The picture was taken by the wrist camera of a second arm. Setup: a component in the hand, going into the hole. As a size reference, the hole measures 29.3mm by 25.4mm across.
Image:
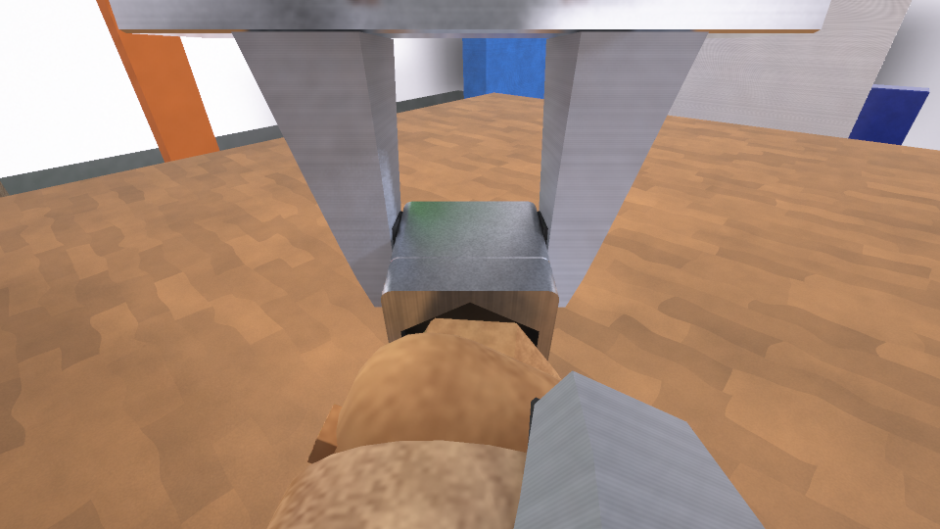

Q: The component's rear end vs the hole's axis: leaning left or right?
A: Left
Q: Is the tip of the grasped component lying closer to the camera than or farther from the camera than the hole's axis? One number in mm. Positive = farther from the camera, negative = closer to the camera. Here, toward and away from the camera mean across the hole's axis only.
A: -4
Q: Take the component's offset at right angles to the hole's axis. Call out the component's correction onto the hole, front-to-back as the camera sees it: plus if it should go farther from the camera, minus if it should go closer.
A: +4 mm
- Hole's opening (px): (470, 357)
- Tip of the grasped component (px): (480, 365)
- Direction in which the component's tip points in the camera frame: [0.18, -0.62, 0.77]
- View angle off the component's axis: 53°
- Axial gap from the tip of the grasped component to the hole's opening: 5 mm
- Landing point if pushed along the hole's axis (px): (480, 344)
